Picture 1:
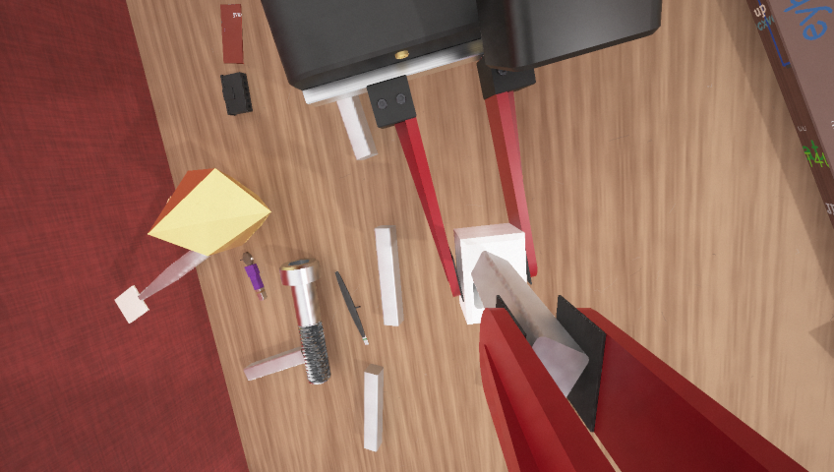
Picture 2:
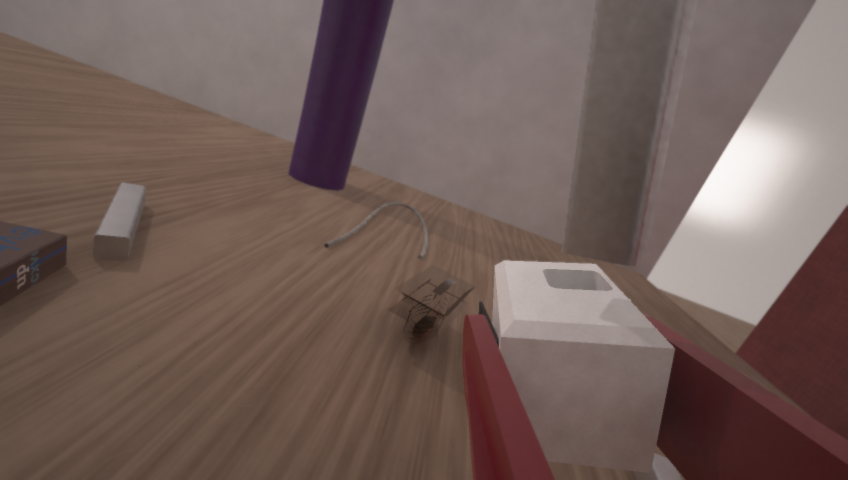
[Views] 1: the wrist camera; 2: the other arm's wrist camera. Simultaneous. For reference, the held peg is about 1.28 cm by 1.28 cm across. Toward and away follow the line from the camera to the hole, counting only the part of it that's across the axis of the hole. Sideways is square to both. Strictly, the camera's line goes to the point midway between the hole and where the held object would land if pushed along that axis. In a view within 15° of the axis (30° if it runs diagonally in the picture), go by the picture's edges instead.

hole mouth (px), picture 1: [488, 293]
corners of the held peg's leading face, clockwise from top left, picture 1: [483, 249], [510, 261], [496, 288], [469, 276]
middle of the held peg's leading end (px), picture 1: [489, 268]

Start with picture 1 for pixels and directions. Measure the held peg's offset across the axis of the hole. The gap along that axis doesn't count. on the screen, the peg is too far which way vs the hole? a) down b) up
b

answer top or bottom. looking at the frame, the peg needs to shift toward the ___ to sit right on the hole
bottom
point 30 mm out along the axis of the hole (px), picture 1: [505, 321]
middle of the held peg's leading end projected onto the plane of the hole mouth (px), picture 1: [484, 261]
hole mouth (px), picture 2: [575, 278]

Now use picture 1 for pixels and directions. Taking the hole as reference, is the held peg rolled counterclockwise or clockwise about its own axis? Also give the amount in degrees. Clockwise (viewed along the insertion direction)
clockwise, 31 deg

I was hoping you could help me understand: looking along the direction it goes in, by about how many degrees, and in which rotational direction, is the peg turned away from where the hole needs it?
31° clockwise
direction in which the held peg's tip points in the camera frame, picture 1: [0.02, -0.23, 0.97]
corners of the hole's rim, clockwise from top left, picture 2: [541, 268], [597, 270], [615, 291], [550, 288]
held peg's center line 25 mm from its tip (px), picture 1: [502, 289]
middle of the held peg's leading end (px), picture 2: [604, 252]
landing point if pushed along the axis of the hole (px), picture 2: [597, 305]
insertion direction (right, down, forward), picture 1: [-0.02, -0.22, 0.98]
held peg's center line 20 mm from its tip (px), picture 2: [622, 144]

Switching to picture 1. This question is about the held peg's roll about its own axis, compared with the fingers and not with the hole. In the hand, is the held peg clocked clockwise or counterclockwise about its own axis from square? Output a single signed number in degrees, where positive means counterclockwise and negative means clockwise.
-24
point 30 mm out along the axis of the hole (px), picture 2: [588, 150]

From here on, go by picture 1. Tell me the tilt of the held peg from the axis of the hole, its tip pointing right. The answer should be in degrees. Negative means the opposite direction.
+2

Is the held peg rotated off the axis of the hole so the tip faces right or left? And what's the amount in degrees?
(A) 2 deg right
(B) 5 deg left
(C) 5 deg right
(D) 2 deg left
A
